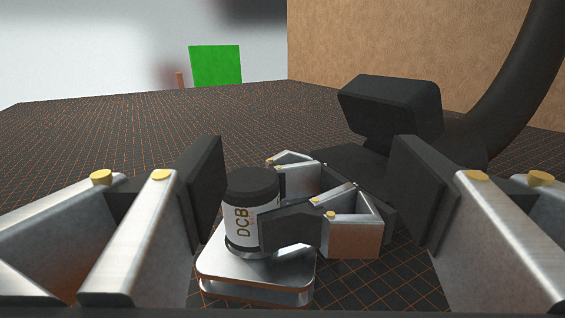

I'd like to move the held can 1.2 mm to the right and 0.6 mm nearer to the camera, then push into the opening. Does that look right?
Yes. It's already straight, so go ahead.
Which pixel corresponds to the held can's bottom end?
[253, 235]
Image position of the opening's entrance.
[255, 235]
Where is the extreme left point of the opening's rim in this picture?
[227, 238]
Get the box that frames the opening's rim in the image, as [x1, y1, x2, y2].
[227, 218, 283, 256]
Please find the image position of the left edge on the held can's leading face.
[229, 237]
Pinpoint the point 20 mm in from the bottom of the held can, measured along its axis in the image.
[251, 210]
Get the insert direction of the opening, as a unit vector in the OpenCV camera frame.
[0.02, 0.90, 0.44]
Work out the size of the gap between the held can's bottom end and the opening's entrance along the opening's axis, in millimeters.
0.2
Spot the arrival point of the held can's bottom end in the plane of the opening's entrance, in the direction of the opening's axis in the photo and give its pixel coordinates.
[253, 235]
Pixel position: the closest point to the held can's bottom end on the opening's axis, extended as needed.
[255, 235]
